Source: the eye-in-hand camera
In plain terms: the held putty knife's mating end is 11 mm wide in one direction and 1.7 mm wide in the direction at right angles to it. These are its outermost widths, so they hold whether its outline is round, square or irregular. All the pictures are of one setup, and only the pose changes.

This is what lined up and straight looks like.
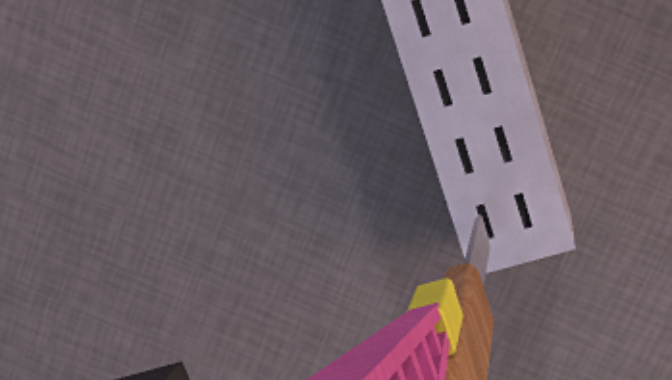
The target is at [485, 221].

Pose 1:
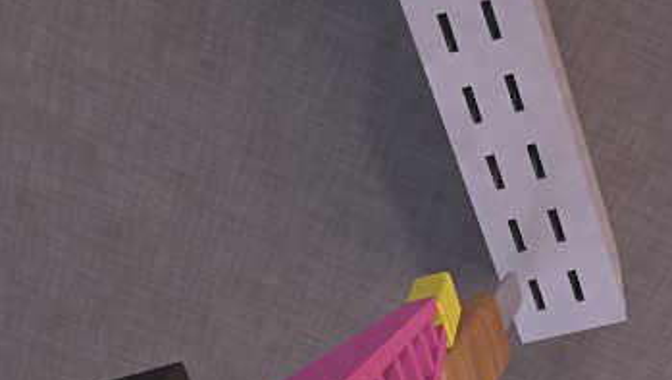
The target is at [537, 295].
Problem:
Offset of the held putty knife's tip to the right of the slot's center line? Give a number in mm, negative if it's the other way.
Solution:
-7

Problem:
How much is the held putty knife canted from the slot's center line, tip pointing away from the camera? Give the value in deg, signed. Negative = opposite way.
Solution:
+20.8
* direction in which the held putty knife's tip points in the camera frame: [0.18, -0.07, 0.98]

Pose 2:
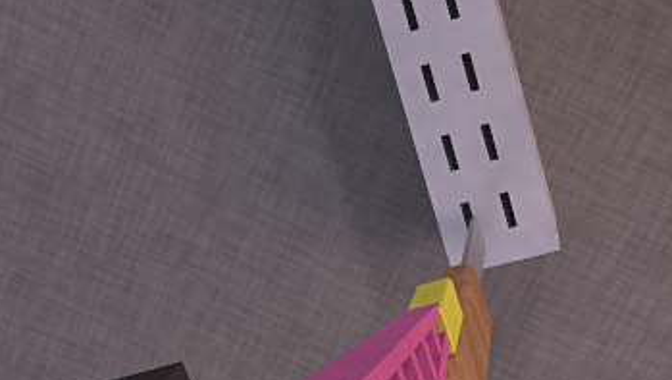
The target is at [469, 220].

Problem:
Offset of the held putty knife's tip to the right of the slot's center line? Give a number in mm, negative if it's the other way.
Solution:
+4

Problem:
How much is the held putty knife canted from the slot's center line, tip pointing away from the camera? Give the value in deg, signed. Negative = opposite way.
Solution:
0.0
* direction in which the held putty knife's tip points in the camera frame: [0.07, -0.23, 0.97]

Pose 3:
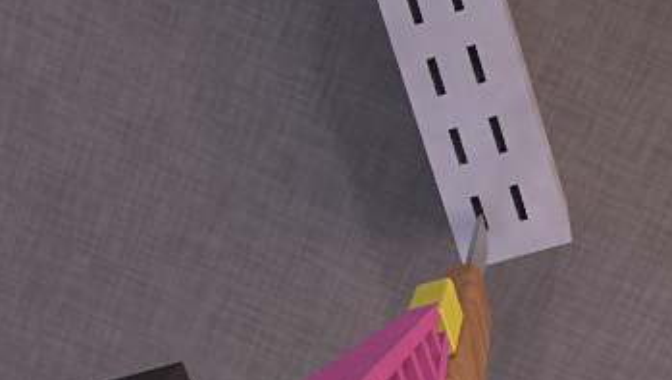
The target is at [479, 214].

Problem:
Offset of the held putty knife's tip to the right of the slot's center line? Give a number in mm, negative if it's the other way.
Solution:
+2

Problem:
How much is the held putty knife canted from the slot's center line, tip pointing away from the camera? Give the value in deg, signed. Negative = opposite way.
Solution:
0.0
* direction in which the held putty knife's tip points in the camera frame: [0.08, -0.23, 0.97]

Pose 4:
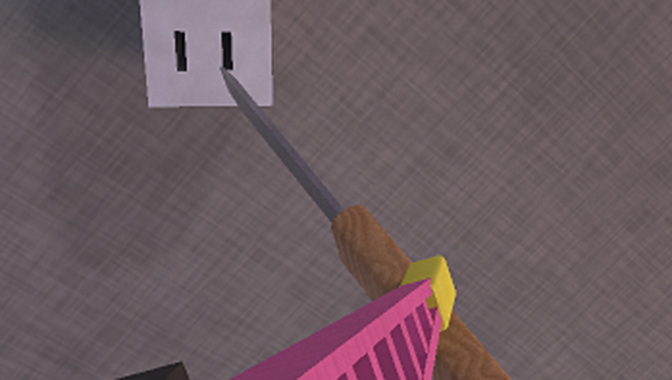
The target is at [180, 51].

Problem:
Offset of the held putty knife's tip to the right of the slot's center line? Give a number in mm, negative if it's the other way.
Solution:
+13

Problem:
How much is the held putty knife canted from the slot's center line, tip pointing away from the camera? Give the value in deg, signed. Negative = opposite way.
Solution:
-13.6
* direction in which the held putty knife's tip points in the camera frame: [-0.58, -0.61, 0.55]

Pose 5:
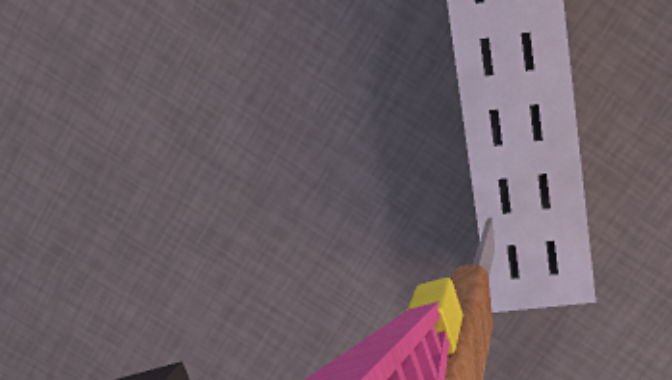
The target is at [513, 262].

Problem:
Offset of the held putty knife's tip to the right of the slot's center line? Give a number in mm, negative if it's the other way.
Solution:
-8

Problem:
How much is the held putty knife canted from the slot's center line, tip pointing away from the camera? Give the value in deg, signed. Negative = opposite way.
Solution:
+0.3
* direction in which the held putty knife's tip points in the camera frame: [0.11, -0.22, 0.97]

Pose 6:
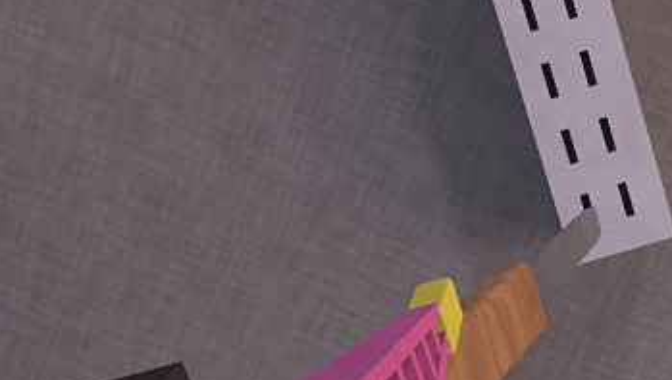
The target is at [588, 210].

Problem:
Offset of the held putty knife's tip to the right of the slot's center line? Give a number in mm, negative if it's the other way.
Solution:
0

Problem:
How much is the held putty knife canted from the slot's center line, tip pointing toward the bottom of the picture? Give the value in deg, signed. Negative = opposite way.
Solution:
-4.9
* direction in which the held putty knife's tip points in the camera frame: [0.41, -0.26, 0.87]

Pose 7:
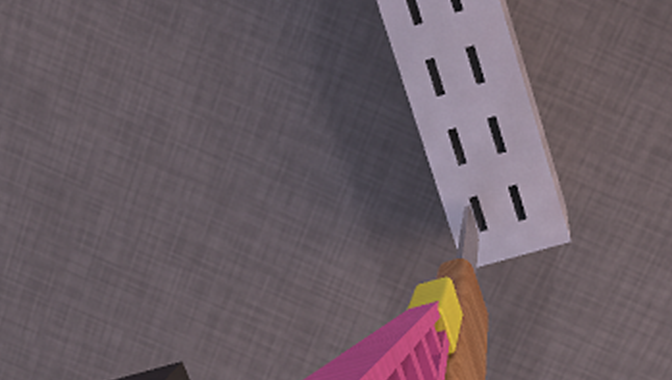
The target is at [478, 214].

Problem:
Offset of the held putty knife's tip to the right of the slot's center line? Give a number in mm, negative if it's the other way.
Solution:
-2

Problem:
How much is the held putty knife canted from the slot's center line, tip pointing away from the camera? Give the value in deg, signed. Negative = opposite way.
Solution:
-1.0
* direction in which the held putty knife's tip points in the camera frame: [0.05, -0.26, 0.96]
